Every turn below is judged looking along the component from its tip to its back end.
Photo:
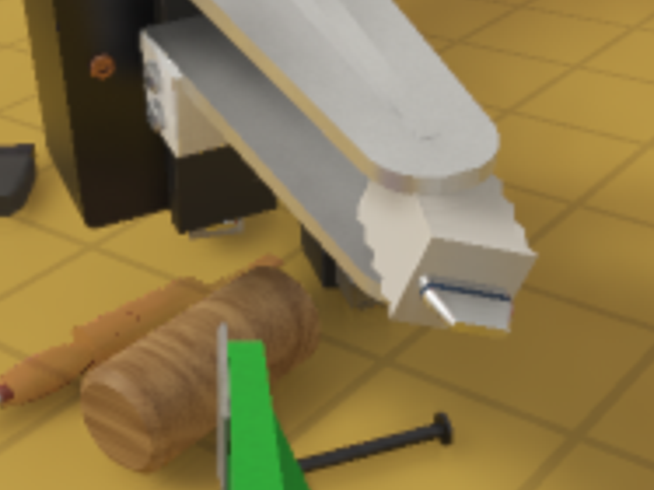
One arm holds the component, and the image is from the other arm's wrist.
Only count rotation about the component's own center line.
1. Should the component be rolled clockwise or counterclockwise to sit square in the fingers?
counterclockwise
